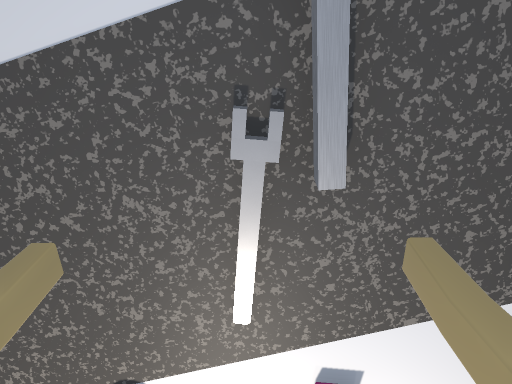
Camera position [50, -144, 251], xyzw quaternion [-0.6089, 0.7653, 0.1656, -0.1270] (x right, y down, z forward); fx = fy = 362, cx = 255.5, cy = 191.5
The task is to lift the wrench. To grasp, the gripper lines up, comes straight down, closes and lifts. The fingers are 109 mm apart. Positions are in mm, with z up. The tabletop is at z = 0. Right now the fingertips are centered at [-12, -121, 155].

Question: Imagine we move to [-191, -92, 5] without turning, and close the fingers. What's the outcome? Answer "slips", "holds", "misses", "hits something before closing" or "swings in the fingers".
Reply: misses

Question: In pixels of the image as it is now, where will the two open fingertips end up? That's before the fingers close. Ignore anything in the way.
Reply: [200, 332] and [322, 330]

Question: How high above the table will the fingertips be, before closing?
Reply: 5 mm

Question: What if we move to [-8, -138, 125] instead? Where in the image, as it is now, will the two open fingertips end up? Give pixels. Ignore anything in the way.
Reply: [134, 198] and [419, 193]

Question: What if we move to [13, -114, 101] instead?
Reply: [82, 141] and [337, 137]

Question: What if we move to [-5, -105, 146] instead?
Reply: [17, 236] and [343, 231]
